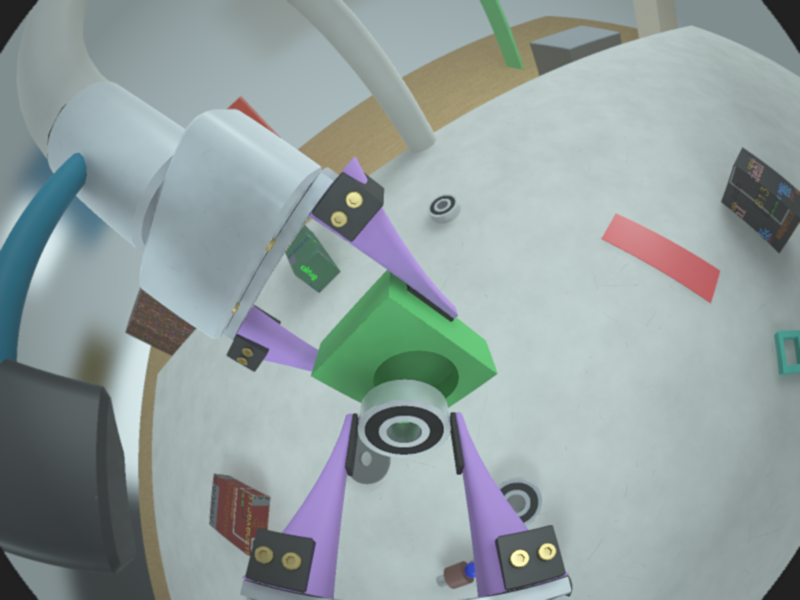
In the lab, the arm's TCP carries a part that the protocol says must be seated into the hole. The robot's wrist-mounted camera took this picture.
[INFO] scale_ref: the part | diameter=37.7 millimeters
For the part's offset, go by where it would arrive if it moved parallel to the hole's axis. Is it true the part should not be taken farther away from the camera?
Yes
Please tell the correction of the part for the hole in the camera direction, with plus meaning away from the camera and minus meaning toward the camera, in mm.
-6.5 mm
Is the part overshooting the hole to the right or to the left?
left
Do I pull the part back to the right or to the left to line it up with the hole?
right
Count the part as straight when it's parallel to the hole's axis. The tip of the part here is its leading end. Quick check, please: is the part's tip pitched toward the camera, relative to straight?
No
